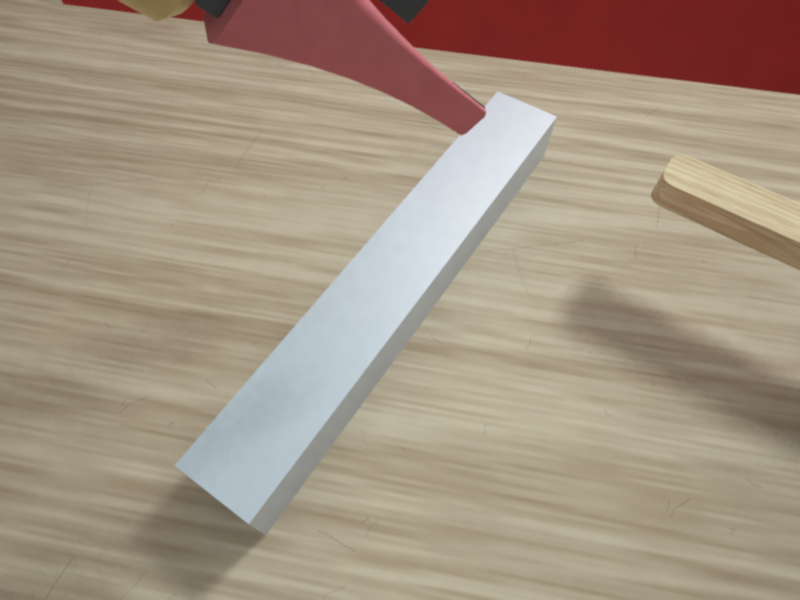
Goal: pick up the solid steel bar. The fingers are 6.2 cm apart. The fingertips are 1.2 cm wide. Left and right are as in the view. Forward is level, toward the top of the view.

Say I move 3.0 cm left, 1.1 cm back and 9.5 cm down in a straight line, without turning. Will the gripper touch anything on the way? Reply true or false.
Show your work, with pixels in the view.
Path of the gripper's tip: [443, 61] to [372, 239]
Height above the table: 11.6 cm to 2.1 cm
After 8.6 cm, a finger hits the solid steel bar at [388, 279].
Answer: true
